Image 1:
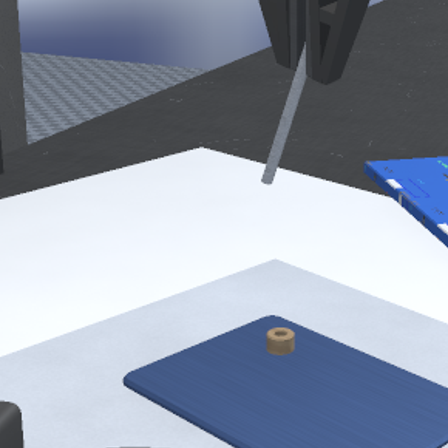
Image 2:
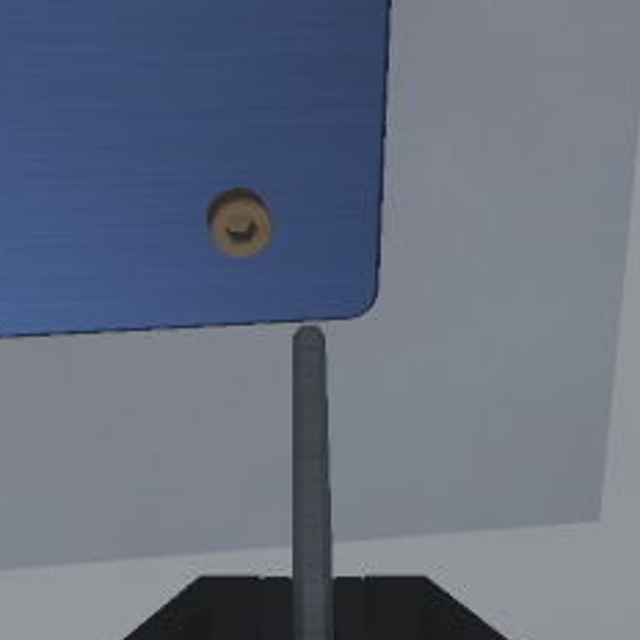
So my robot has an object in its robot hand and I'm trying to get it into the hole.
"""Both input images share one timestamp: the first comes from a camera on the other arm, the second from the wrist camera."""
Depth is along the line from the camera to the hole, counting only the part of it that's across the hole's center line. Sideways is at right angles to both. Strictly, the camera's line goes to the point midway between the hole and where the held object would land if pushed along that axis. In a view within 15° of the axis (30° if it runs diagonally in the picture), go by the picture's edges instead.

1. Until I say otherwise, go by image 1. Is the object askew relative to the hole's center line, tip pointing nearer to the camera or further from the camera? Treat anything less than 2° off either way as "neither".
nearer

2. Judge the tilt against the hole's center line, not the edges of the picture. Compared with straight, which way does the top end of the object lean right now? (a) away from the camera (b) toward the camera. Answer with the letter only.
a

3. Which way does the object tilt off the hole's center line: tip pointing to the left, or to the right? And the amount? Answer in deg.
17° left

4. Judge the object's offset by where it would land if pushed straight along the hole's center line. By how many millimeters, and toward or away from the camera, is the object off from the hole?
4.1 mm toward the camera.

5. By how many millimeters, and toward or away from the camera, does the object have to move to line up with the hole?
4.1 mm away from the camera.

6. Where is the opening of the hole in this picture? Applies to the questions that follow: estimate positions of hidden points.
[280, 332]

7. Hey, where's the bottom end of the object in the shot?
[266, 183]

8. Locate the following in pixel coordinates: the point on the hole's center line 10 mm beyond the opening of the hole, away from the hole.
[280, 298]

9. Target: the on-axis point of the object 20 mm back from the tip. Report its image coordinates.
[290, 109]

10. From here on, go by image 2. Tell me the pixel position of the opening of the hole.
[242, 229]

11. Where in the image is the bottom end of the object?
[309, 335]

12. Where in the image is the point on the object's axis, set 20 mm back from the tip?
[311, 489]

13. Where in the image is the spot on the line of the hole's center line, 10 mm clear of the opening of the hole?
[255, 259]

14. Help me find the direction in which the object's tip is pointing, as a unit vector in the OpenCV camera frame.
[0.00, -0.55, 0.84]

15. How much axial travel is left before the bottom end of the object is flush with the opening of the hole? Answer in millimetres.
43.9 mm

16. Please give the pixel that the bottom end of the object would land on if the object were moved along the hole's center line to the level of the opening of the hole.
[240, 186]

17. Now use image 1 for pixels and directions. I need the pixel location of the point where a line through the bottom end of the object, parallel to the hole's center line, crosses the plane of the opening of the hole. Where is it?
[266, 339]
